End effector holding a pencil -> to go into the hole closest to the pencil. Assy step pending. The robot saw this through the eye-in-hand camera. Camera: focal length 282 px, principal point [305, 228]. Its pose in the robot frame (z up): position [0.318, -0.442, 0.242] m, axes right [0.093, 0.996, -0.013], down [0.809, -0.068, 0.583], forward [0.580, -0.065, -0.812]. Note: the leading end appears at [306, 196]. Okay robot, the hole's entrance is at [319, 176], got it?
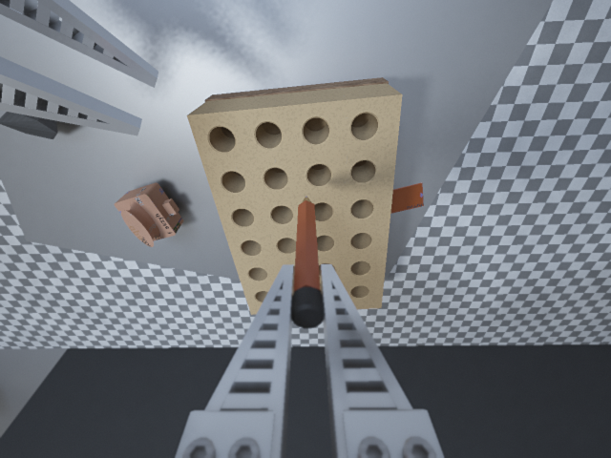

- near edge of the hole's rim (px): [319, 164]
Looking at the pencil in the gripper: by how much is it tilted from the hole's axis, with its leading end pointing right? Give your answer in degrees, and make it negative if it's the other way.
-1
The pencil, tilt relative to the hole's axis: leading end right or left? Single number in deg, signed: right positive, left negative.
-1
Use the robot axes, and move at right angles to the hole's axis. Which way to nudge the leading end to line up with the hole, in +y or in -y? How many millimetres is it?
+y, 9 mm
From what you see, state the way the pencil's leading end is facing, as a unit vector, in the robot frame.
[0.12, -0.02, -0.99]
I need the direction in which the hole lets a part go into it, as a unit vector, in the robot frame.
[0.00, 0.00, -1.00]
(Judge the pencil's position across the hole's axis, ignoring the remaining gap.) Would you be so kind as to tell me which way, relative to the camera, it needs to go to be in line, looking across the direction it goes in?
Toward the camera
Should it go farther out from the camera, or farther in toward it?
Farther in toward the camera, 3 mm.
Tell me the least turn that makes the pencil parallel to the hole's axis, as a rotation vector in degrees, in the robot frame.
[1, 7, 0]
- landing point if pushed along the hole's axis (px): [306, 180]
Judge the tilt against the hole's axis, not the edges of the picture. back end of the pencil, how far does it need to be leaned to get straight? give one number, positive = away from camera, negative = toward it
+7°
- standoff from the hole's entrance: 23 mm
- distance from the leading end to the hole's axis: 9 mm
